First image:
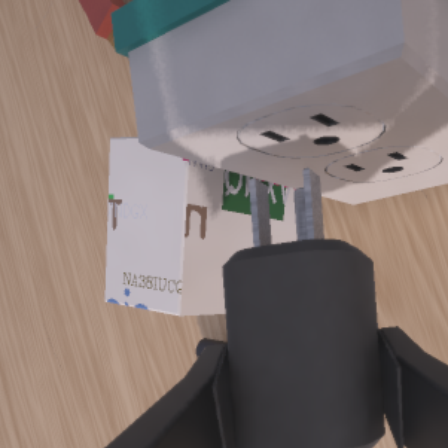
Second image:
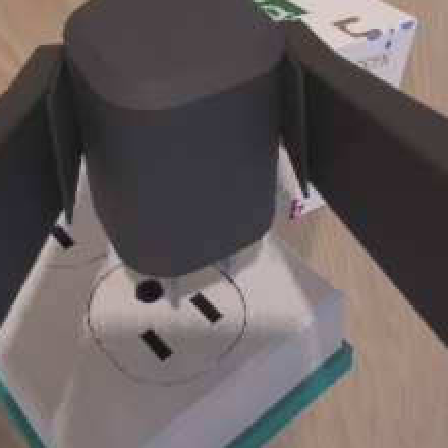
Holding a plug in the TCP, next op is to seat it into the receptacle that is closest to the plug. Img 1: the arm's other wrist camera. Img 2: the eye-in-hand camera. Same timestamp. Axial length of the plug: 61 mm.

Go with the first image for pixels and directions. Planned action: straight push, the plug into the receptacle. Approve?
No. Tilt the plug's rear end 3° further from the camera, pivoting on its leading end. Twist it 12° anticlockwise, as seen from its rear end. Shift the plug 5.3 mm to the right and 4.6 mm nearer to the camera. Then slide it straight in.
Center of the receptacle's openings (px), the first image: (312, 134)
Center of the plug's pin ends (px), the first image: (293, 182)
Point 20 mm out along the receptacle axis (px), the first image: (321, 226)
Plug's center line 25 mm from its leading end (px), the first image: (301, 292)
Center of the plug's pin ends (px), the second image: (186, 260)
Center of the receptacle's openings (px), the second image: (166, 309)
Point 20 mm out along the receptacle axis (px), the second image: (157, 245)
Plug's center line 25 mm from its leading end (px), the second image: (181, 178)
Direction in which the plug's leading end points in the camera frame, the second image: [0.02, 0.77, 0.64]
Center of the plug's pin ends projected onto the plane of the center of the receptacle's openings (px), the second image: (189, 287)
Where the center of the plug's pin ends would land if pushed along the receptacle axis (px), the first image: (289, 143)
